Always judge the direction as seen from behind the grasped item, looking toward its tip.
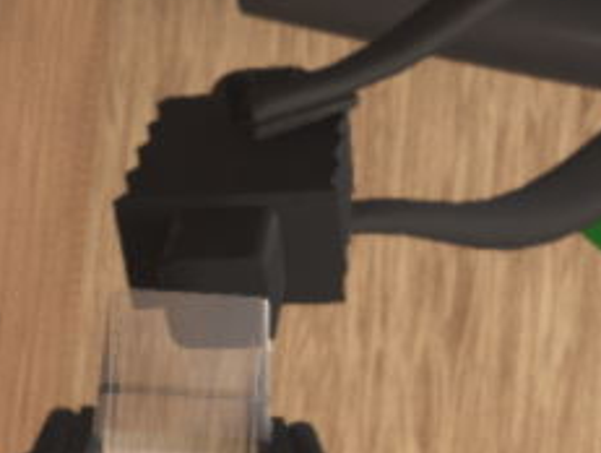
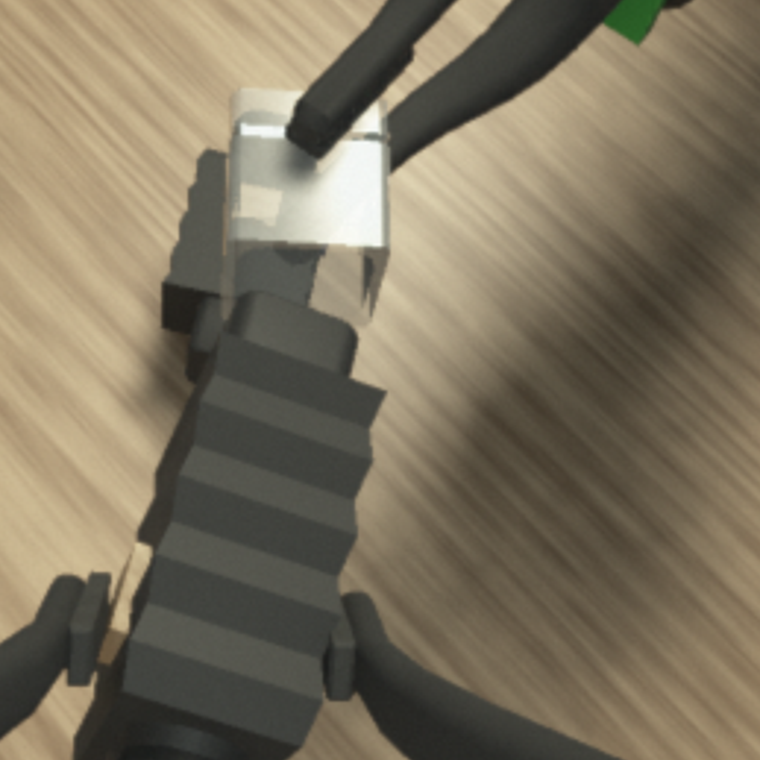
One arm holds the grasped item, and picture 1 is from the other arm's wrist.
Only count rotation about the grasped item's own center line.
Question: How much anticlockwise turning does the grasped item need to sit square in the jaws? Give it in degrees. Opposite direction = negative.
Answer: 13
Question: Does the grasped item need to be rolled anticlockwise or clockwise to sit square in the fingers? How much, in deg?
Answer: anticlockwise, 13 degrees
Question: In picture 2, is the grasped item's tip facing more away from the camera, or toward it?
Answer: away
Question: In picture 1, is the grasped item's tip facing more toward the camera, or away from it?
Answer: toward
